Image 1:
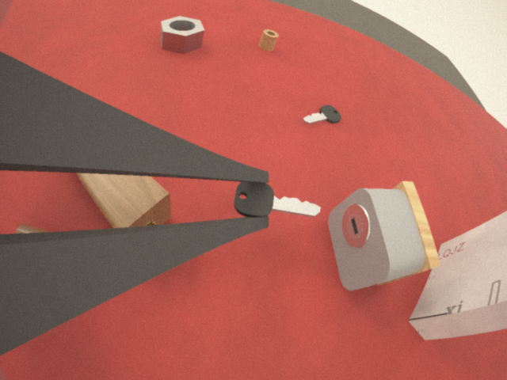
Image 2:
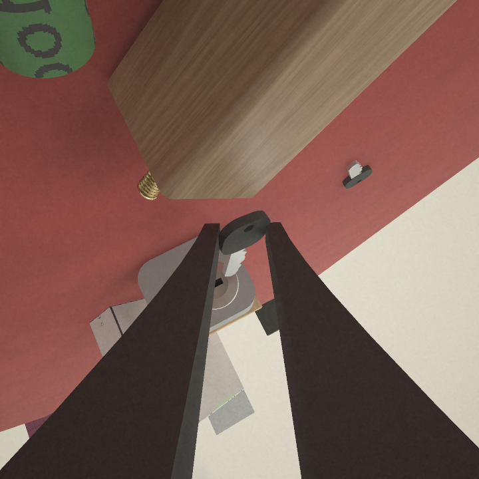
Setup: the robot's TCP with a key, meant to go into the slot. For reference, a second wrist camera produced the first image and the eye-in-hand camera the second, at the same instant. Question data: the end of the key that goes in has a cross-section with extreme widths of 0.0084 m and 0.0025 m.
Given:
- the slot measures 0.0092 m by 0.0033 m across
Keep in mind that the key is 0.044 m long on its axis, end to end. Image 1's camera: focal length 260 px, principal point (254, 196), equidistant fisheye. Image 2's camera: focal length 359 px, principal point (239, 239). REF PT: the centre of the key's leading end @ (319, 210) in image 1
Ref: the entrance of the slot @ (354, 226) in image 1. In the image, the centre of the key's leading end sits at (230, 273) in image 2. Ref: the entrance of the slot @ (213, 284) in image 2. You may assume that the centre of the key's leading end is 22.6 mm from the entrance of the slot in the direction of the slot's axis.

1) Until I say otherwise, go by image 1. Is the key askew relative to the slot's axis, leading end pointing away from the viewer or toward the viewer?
toward
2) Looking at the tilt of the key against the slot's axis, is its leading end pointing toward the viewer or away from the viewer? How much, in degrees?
toward, 14°
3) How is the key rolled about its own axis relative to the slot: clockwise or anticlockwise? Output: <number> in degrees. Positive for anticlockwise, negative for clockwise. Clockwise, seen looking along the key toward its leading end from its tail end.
+1
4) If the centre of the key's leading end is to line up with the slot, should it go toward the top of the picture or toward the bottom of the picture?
down
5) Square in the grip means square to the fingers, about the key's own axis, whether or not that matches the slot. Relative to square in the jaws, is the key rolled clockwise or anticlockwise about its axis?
anticlockwise
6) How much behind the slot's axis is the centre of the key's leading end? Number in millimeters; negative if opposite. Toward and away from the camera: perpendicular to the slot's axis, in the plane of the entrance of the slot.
+1
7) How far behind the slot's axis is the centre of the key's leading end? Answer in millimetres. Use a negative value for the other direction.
+1
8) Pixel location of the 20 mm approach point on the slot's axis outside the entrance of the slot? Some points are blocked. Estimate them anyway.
(324, 228)
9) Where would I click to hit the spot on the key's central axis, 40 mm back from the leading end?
(242, 196)
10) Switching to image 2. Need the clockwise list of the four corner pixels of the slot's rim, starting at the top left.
(204, 285), (220, 277), (223, 283), (207, 291)
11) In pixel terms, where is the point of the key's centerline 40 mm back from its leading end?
(246, 224)
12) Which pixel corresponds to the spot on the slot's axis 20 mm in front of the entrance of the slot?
(210, 277)
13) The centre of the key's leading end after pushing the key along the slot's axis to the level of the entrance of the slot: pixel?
(232, 281)
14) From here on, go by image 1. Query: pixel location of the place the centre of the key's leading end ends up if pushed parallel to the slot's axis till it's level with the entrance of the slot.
(353, 209)
